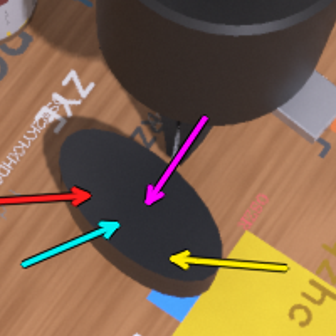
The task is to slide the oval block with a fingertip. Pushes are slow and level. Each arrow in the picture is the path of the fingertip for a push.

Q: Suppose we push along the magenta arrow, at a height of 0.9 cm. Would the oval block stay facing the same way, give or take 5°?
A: Yes.
